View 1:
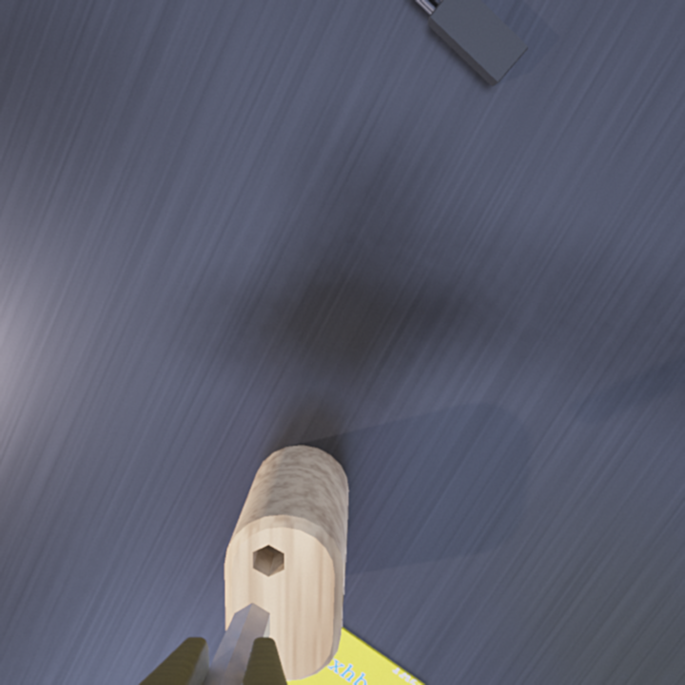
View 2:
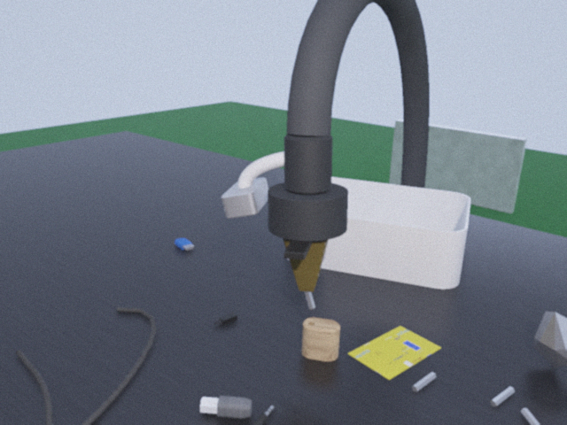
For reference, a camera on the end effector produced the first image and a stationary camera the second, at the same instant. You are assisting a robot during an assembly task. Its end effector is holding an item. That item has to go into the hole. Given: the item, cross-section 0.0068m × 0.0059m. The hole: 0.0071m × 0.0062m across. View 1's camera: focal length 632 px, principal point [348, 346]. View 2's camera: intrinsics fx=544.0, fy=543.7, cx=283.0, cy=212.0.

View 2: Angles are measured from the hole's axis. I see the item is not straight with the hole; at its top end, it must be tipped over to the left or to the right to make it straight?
It must be tipped to the right.

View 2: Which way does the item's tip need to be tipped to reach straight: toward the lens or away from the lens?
Away from the lens, by 5.1°.
